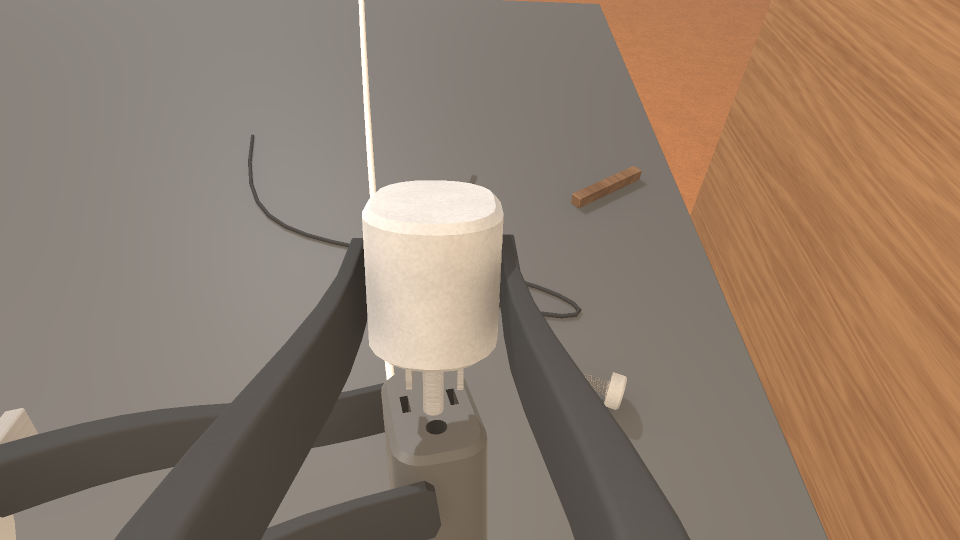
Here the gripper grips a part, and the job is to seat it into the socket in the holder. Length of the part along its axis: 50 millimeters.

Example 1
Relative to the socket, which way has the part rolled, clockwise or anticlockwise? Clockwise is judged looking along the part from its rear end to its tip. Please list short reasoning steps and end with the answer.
Across its tip, its midline runs from [405, 395] to [463, 395]
Matched to the socket, that would run from [405, 399] to [462, 392]
So it's rolled about 13° clockwise
=> Clockwise
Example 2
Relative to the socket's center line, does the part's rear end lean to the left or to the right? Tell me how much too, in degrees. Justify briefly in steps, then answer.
Tip at [434, 395]
30 mm back along its center line: [434, 284]
If it were straight, that would be at [429, 285]
The difference has a component of 5.1 px to the right
At about 4.48 px/mm, that's 5.1 / 4.48 = 1.1 mm
Its rear end leans asin(1.1 / 30) = 2° that way, so its tip points to the left
=> 2° right
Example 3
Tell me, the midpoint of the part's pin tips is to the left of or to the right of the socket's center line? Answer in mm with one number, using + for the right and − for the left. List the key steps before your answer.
Tip at [434, 395], socket at [432, 412]
Gap along the axis ≈ 8.5 mm
Pushed straight in, it lands at [435, 423]
Its miss has a component of 2.7 px to the right
Scale that way ≈ 3.93 px/mm
Offset = 2.7 / 3.93 = 0.7 mm
=> 0.7
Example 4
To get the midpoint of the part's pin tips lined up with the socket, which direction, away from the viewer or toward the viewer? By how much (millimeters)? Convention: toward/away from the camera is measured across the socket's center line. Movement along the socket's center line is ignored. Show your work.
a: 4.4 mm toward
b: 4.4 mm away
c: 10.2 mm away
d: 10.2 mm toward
Tip at [434, 395], socket at [432, 412]
Gap along the axis ≈ 8.5 mm
Pushed straight in, it lands at [435, 423]
Its miss has a component of 11.2 px toward the viewer
Scale that way ≈ 2.54 px/mm
Offset = 11.2 / 2.54 = 4.4 mm
=> b
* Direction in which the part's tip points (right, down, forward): [-0.03, 0.92, 0.40]
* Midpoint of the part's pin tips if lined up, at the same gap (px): [431, 385]
